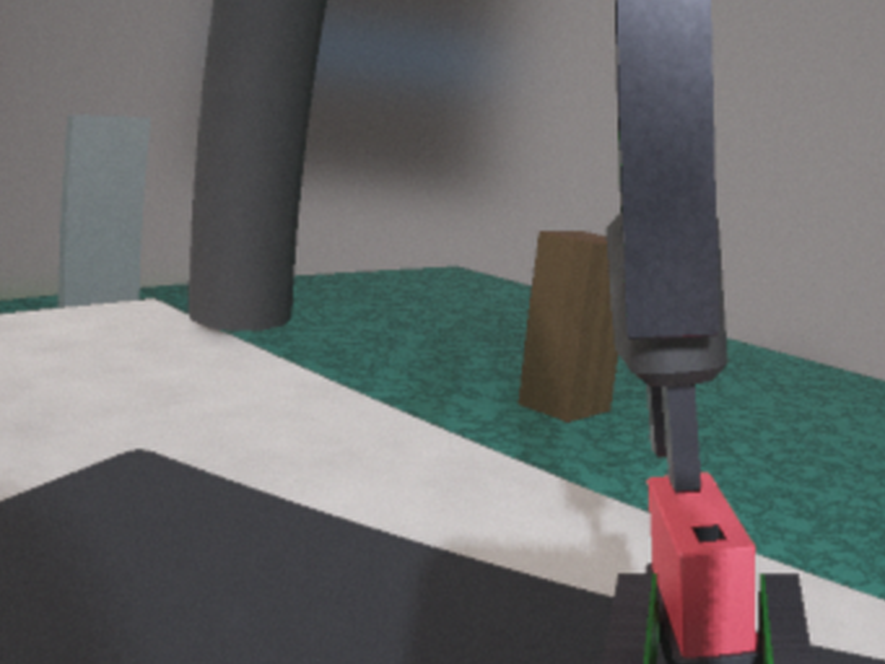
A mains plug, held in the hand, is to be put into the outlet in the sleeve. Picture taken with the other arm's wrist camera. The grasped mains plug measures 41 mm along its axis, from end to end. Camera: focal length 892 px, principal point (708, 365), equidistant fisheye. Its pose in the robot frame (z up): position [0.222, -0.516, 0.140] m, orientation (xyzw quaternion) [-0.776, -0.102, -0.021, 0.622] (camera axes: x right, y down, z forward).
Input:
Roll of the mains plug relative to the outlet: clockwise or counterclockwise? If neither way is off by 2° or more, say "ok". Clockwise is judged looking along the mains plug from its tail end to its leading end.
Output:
ok

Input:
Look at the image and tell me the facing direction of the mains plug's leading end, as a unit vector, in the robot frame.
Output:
[0.23, -0.05, -0.97]

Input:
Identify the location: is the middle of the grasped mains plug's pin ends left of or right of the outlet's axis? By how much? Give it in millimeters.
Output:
left, 3.3 mm

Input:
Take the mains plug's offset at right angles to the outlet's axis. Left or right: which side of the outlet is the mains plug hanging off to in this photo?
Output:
left

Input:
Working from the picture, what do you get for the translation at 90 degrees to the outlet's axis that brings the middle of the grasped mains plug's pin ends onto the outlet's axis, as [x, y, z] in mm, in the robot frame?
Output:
[3.1, 1.1, 0.6]

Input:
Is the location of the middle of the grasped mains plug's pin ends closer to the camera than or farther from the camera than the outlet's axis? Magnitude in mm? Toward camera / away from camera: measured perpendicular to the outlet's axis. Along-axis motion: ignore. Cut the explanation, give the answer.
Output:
closer, 0.5 mm

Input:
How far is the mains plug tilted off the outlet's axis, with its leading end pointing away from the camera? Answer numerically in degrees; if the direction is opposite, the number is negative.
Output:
-3

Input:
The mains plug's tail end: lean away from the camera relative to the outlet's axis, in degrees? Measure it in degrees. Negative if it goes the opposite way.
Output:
+3

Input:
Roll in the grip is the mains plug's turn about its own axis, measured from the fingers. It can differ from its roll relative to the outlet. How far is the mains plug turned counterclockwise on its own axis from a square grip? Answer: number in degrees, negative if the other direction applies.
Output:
+5
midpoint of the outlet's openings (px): (696, 508)
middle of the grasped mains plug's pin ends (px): (674, 469)
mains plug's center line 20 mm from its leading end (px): (665, 346)
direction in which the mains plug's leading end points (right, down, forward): [0.06, 0.99, 0.15]
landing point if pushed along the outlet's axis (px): (676, 510)
